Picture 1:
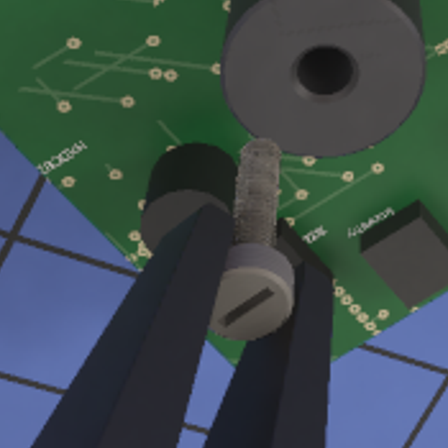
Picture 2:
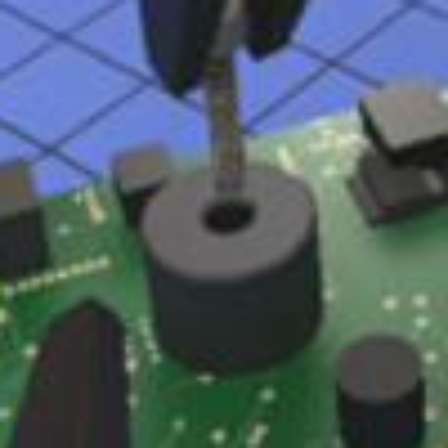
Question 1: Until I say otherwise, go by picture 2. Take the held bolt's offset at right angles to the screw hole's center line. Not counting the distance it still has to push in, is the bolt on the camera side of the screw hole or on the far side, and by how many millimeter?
On the camera side, 5.2 mm.
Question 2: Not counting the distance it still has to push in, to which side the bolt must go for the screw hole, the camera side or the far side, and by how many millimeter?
To the far side, 5.2 mm.
